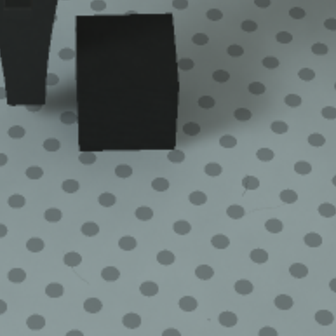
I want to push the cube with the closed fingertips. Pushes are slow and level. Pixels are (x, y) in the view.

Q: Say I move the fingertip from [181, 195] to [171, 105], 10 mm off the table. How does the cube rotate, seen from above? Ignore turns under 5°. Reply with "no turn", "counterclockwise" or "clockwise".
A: counterclockwise
